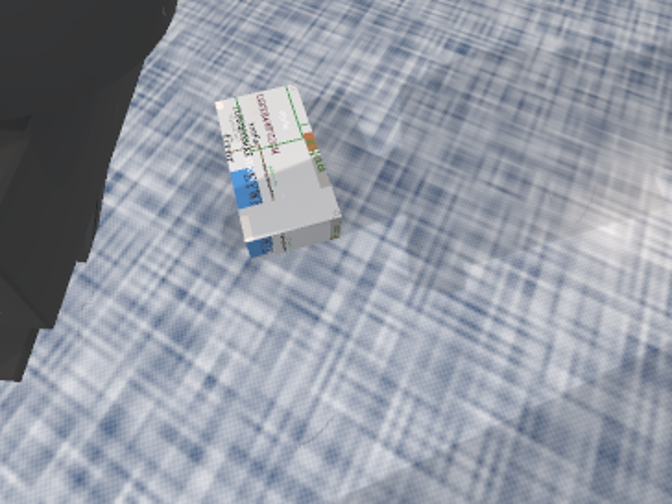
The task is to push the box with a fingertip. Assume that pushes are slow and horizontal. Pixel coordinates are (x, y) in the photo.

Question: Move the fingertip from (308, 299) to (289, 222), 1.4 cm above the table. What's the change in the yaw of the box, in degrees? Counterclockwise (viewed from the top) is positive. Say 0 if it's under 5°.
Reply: 0
